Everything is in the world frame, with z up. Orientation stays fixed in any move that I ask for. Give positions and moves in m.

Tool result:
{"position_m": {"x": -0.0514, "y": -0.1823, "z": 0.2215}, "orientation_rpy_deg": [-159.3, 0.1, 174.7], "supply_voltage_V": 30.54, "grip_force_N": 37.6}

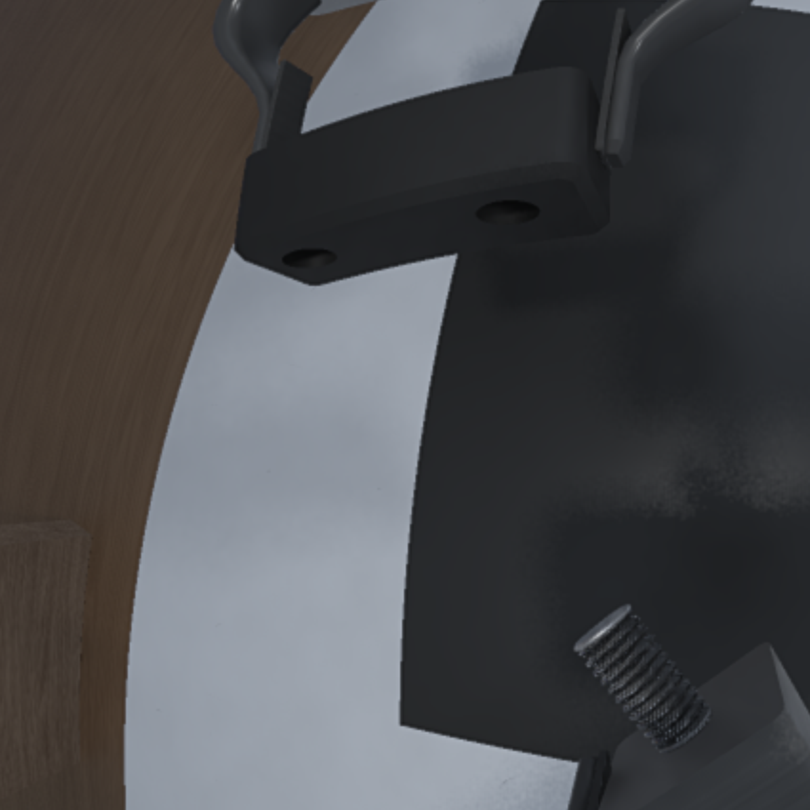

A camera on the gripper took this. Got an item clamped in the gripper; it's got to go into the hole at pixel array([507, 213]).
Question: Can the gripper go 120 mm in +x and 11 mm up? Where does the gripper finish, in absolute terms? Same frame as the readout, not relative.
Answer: {"x": 0.0686, "y": -0.1823, "z": 0.2325}
